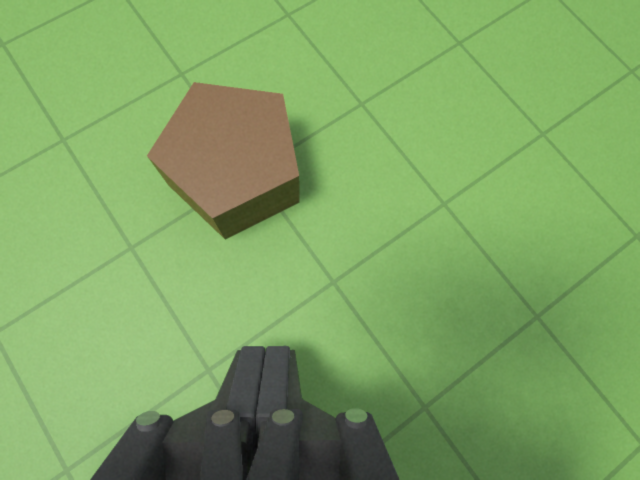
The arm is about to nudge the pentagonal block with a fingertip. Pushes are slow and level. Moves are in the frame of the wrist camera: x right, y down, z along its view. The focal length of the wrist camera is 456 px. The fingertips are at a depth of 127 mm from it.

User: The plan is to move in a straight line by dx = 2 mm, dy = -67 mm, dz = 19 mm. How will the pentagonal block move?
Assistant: It slides, and turns counterclockwise by about 35° (seen from above).

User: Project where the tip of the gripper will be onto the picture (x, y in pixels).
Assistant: [281, 143]

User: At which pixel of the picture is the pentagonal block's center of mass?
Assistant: [232, 160]

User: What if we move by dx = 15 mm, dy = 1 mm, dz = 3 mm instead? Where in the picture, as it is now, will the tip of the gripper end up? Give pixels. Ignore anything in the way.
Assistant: [319, 371]

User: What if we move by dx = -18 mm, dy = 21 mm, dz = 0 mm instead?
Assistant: [201, 443]

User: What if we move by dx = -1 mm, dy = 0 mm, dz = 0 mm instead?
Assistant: [261, 369]

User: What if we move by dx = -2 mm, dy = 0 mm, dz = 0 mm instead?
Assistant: [258, 369]
